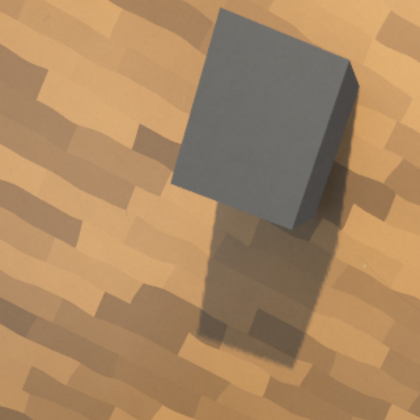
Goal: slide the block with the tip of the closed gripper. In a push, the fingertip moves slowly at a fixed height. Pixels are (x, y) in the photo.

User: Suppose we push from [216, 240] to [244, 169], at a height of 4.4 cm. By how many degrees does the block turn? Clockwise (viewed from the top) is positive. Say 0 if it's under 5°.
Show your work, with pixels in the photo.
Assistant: In the photo, it goes mostly up.
The center of mass is at [275, 129]. Projected to the push's height, it's at [266, 126].
The push's line passes through the center of mass.
Pushing up, through the center of mass, slides it with almost no turn.
Answer: 0
